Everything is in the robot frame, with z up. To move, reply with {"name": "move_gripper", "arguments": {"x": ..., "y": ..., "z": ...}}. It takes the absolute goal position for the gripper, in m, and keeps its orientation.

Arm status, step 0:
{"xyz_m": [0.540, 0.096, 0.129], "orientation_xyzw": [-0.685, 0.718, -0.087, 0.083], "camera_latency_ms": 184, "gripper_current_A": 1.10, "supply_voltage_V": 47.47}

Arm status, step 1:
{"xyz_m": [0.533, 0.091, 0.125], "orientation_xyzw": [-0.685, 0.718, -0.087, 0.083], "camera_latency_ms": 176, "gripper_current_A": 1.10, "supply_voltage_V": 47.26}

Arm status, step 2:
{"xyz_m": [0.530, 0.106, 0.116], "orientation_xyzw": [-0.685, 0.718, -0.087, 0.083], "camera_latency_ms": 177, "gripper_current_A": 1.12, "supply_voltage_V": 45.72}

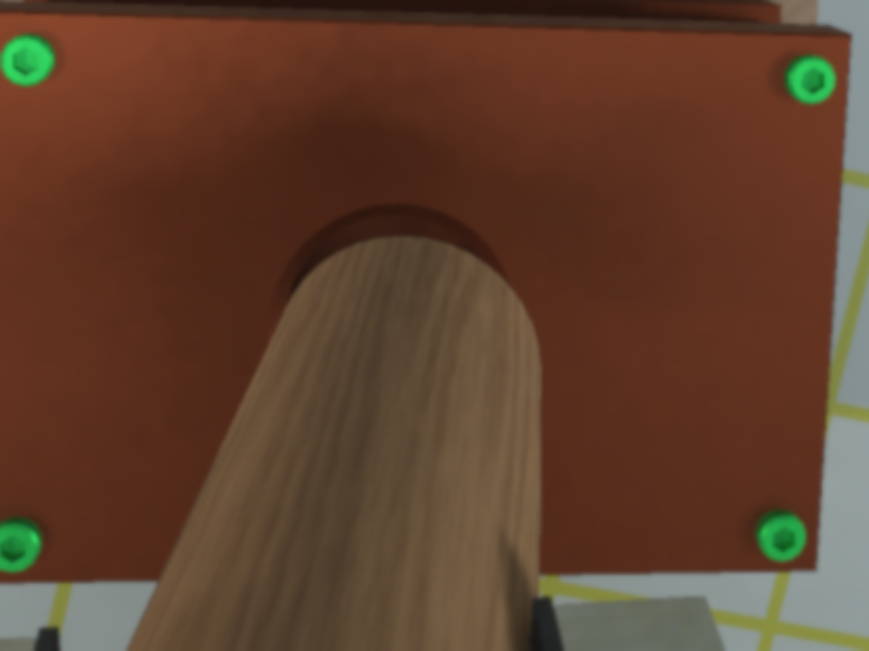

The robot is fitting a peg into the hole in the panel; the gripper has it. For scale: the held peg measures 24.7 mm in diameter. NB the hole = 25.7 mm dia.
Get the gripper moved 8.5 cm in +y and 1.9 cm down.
{"name": "move_gripper", "arguments": {"x": 0.530, "y": 0.191, "z": 0.097}}
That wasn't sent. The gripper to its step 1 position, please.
{"name": "move_gripper", "arguments": {"x": 0.533, "y": 0.091, "z": 0.125}}
